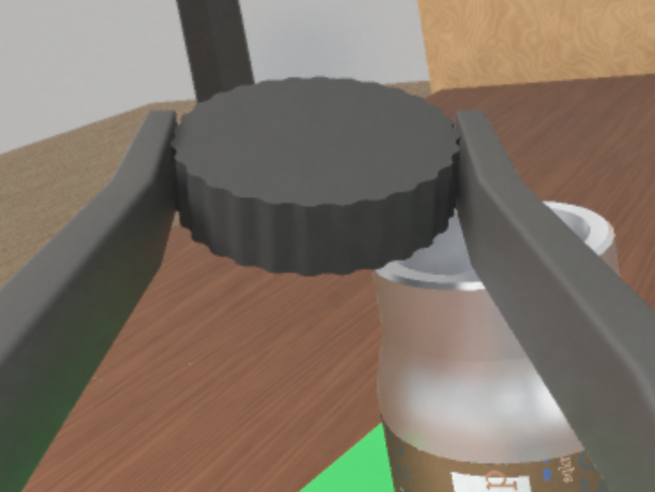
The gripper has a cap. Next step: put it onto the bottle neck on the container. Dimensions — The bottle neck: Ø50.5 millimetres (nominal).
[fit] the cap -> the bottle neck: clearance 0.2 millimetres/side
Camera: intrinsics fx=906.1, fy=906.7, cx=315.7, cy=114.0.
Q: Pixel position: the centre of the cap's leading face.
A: (315, 195)

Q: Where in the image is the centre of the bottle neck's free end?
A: (488, 237)

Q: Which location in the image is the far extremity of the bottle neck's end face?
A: (473, 205)

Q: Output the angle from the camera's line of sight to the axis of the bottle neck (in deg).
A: 71°

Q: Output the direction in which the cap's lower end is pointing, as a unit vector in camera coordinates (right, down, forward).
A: [0.00, 0.90, 0.43]

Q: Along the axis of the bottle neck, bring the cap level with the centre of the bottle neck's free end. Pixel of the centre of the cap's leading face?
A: (329, 269)

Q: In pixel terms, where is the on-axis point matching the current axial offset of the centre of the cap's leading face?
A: (476, 163)

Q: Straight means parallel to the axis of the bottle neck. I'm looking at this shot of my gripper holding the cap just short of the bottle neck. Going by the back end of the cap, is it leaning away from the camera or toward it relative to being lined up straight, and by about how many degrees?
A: Toward the camera, 15°

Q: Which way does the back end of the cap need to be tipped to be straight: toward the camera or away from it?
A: The back end needs to be tipped away from the camera.

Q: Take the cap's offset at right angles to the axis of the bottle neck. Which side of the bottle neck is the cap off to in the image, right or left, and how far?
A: Left, 34 mm

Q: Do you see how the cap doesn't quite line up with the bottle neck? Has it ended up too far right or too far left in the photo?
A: It's ended up too far left.

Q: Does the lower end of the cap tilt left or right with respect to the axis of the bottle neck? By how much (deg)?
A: left, 10°

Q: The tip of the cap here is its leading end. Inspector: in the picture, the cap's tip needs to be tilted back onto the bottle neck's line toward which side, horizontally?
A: Right

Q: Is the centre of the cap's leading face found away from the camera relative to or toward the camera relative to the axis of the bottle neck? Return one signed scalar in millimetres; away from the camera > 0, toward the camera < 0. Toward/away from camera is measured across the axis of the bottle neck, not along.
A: -5

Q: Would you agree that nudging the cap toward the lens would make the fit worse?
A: Yes

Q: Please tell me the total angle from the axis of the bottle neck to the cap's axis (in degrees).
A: 18°
